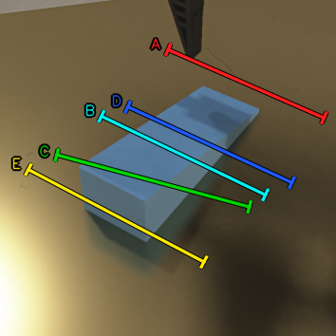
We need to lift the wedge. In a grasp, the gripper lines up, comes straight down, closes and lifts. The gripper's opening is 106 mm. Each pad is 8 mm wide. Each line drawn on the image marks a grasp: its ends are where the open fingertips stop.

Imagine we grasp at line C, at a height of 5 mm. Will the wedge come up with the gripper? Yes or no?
Yes
